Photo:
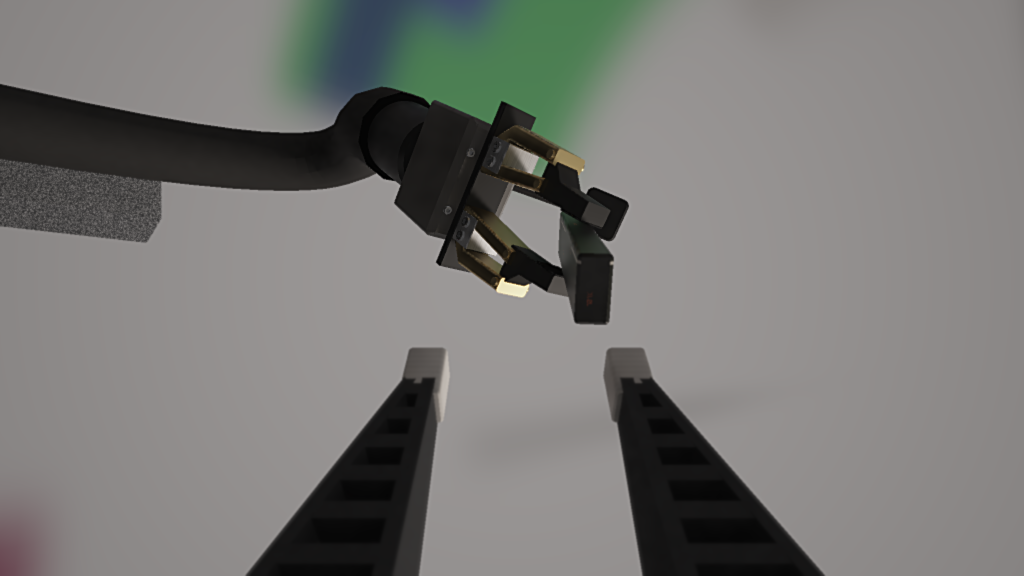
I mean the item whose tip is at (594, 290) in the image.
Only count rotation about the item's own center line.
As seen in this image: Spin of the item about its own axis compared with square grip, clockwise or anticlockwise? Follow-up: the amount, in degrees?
Anticlockwise, 22.1 deg

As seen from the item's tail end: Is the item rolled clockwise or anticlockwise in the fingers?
Clockwise
